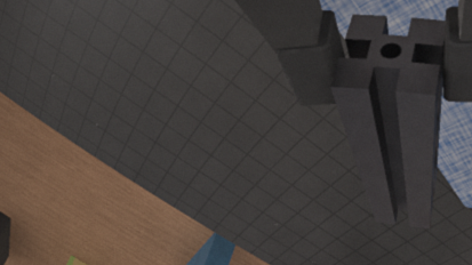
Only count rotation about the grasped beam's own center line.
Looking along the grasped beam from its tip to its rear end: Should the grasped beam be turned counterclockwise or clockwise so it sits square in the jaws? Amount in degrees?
clockwise, 8°
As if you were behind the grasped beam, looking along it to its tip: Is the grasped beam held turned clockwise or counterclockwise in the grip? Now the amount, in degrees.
clockwise, 8°
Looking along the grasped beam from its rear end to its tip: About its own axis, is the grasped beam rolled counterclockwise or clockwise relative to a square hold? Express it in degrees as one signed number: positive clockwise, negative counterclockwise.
+8
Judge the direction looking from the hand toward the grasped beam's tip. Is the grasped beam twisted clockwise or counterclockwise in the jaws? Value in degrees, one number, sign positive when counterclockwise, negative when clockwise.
-8
